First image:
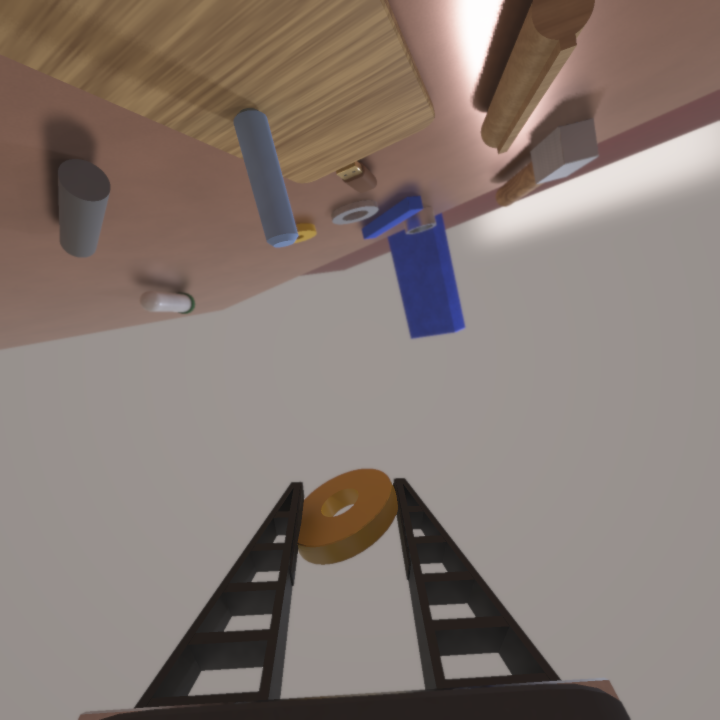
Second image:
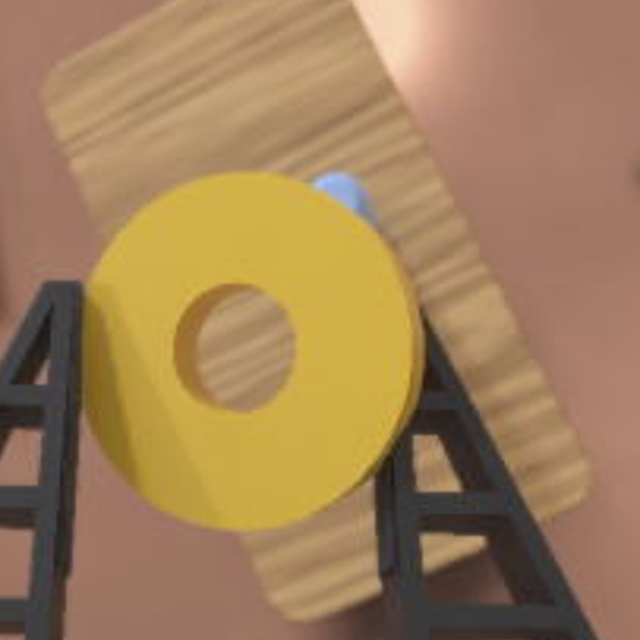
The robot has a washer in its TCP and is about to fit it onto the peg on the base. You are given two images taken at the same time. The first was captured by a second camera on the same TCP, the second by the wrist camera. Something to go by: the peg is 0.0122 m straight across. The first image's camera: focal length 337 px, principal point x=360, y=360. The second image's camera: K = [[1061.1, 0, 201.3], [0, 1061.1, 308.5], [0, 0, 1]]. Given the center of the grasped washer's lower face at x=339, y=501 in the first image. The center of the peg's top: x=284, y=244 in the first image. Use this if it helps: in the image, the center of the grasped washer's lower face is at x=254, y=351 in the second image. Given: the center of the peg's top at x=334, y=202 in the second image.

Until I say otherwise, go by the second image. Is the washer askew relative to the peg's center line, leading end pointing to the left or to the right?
Right

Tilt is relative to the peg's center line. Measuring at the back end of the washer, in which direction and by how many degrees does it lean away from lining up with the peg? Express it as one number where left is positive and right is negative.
+9°

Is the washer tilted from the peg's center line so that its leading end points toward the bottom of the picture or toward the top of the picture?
Down

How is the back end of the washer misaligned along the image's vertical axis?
Tilted up

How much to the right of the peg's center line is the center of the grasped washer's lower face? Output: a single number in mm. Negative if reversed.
0.9

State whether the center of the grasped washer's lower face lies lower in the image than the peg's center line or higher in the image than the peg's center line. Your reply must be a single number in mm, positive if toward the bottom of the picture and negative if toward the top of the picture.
29.7

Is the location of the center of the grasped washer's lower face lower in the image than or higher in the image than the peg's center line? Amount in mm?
29.7 mm lower
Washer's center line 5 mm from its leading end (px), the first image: x=345, y=514
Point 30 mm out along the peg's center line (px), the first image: x=305, y=321
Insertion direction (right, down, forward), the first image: [-0.24, -0.96, -0.14]
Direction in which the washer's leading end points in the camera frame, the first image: [-0.39, -0.90, -0.18]
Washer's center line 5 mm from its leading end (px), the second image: x=238, y=349
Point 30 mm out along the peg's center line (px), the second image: x=315, y=175
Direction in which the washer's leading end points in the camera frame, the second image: [0.38, 0.09, 0.92]
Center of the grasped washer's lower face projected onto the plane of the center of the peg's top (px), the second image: x=340, y=358
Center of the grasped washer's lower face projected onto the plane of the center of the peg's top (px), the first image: x=261, y=224

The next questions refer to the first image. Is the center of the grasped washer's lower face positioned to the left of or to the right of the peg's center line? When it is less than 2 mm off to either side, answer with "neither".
Left

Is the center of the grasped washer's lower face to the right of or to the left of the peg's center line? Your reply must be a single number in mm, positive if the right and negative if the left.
-5.3
